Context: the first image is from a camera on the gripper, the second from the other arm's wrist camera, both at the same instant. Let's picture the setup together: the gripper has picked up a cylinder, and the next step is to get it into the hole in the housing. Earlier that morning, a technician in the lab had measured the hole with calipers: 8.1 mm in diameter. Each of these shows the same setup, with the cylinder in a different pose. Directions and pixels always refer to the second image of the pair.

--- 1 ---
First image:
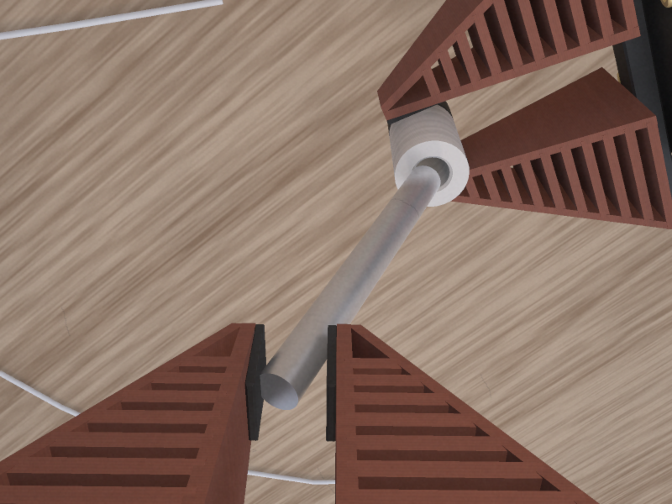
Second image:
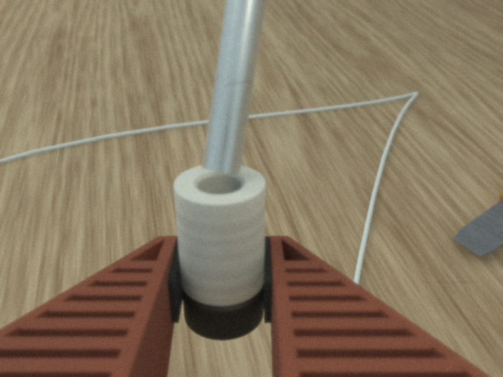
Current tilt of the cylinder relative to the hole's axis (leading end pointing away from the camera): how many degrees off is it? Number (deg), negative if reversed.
-21.7

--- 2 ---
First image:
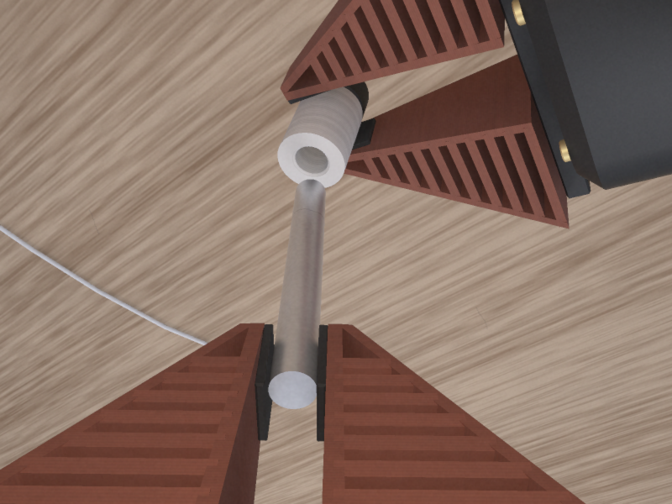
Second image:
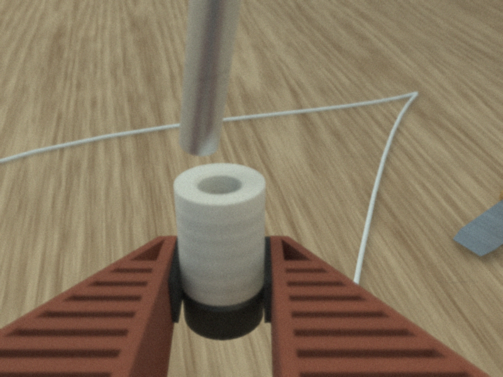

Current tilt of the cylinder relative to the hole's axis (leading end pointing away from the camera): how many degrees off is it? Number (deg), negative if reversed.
19.4

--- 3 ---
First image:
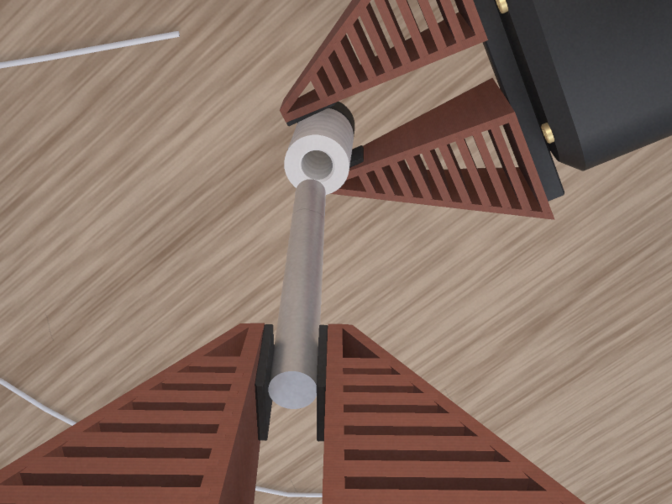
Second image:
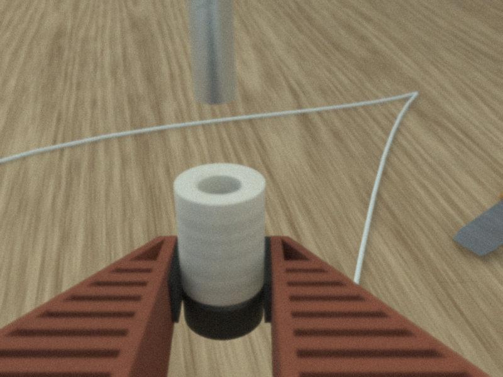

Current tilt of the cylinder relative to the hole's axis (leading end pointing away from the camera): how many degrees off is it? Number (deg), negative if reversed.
3.7

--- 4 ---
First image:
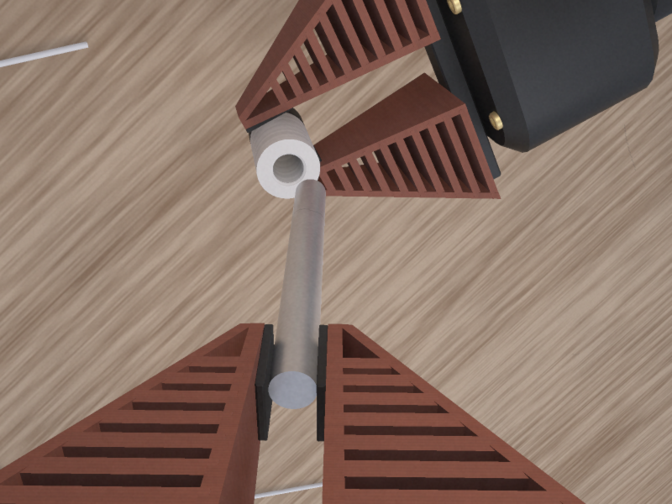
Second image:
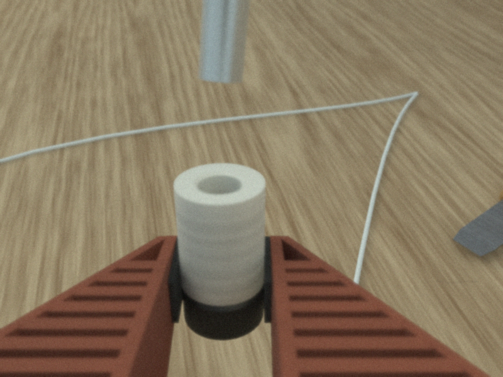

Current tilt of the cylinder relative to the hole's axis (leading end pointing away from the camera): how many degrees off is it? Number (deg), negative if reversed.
-8.8

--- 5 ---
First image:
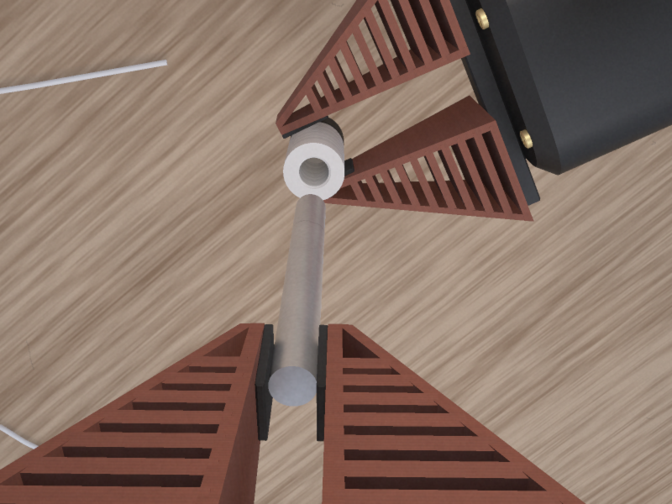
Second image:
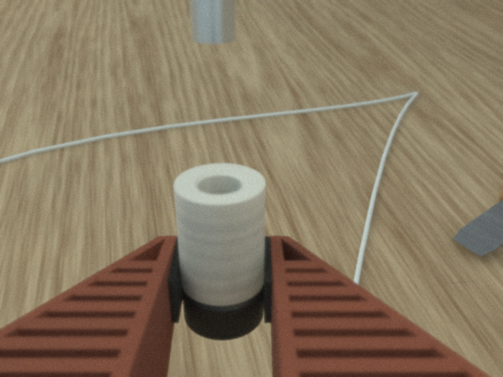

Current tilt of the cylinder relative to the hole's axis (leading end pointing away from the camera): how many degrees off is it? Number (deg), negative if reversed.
0.0

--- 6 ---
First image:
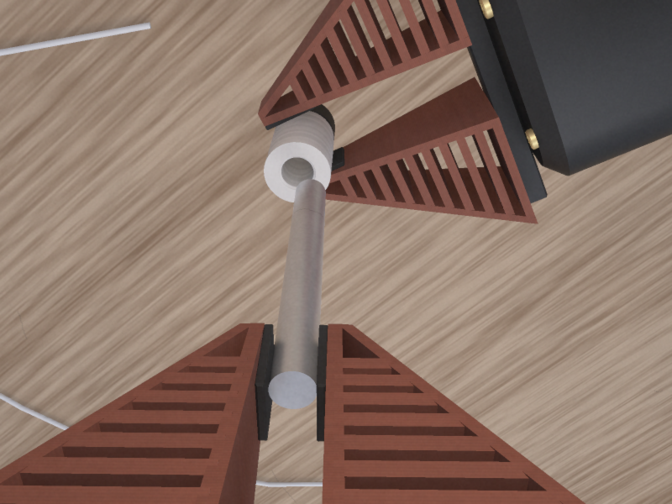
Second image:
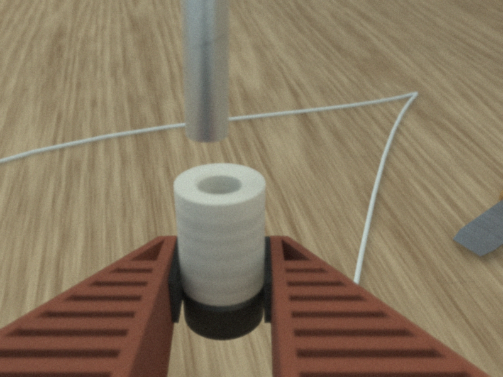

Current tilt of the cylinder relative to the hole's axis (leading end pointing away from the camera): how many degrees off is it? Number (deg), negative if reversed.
3.0
